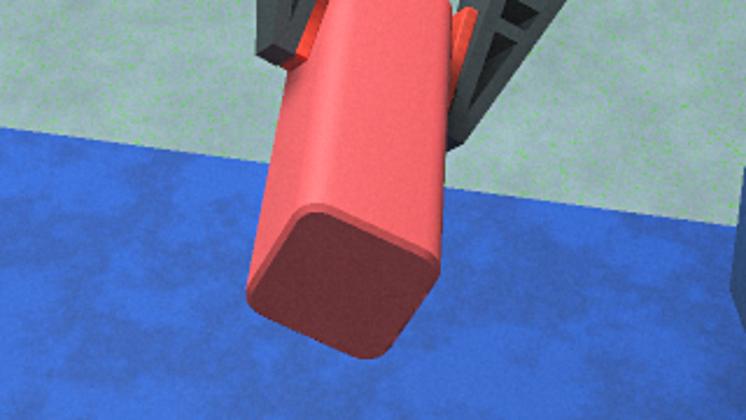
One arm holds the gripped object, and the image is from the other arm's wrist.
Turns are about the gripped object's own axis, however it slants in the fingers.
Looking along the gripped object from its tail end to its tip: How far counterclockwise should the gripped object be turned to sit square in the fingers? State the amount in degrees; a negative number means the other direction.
5
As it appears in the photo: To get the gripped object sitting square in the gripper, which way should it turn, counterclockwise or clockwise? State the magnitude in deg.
Clockwise, 5°
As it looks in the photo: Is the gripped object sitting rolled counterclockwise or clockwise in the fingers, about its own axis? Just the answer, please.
Counterclockwise
